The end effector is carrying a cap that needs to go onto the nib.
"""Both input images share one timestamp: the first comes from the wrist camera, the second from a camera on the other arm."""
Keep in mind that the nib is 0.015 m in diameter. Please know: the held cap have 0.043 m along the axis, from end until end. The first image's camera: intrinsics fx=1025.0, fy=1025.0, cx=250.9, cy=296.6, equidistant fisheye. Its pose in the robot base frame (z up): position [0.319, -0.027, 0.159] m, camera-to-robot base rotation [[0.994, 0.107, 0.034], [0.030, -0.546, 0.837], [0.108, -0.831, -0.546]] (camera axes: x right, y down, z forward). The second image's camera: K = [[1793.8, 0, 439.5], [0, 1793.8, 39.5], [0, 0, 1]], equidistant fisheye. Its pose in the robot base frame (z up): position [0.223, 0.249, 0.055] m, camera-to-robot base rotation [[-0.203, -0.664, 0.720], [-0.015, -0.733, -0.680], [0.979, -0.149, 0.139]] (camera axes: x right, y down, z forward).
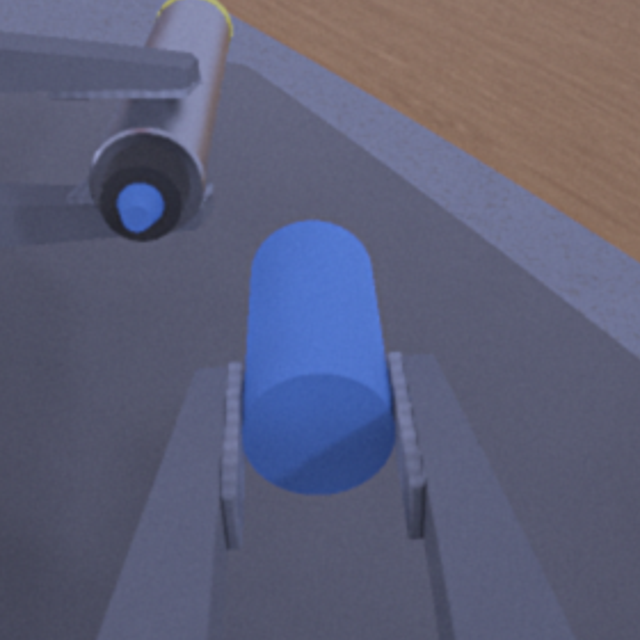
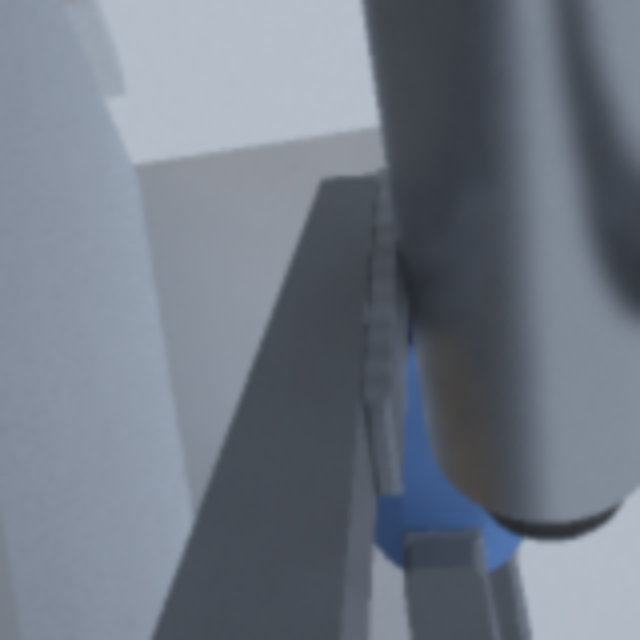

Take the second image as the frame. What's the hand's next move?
Move the cap 10.1 mm to the right and 27.5 mm toward the viewer. Then slide it straight on.
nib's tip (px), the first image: (136, 218)
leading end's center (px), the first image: (311, 274)
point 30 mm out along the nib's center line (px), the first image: (108, 314)
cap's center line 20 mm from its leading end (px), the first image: (314, 340)
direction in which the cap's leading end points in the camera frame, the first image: [0.03, -0.50, 0.87]
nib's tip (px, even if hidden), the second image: (554, 507)
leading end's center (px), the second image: (420, 281)
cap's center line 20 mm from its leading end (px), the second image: (435, 399)
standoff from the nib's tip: 0.3 mm
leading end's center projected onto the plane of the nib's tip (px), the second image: (420, 280)
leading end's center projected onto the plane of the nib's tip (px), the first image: (311, 273)
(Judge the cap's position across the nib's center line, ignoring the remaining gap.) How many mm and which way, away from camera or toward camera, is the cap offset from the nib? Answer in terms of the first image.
6.5 mm away from the camera.
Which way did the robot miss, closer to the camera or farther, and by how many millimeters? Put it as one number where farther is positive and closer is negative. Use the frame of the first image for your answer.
+6.5 mm
